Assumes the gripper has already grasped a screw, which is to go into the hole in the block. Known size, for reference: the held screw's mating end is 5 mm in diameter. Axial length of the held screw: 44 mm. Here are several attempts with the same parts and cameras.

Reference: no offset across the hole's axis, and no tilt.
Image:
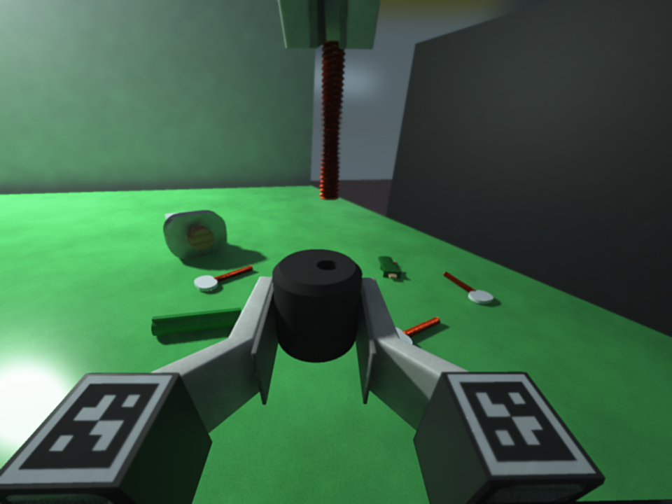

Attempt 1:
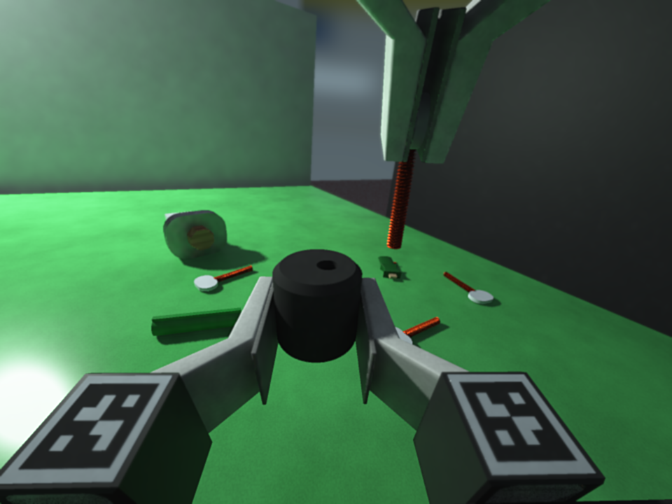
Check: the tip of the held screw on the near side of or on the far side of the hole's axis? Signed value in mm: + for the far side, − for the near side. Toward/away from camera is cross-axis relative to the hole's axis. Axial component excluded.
18

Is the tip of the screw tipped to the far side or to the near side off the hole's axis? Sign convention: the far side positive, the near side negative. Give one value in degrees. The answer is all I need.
0

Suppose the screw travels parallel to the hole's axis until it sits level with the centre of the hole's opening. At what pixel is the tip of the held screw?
(393, 247)

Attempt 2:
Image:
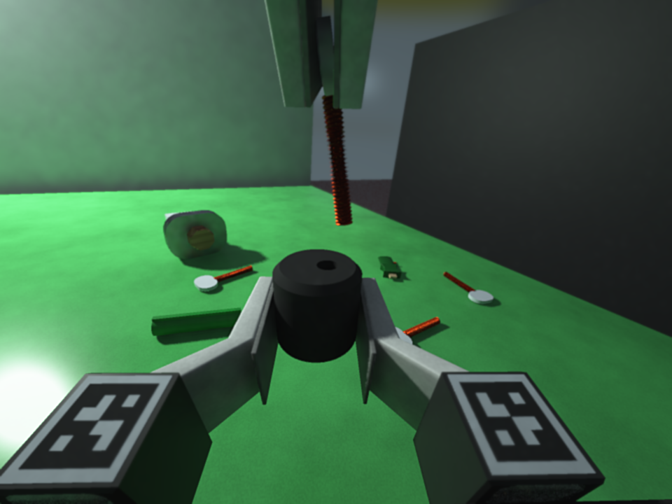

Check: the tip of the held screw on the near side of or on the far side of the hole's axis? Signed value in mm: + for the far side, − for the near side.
4

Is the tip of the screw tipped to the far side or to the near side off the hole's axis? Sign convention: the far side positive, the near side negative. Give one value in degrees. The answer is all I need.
-4

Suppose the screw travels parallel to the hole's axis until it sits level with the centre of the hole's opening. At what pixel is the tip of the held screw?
(342, 259)
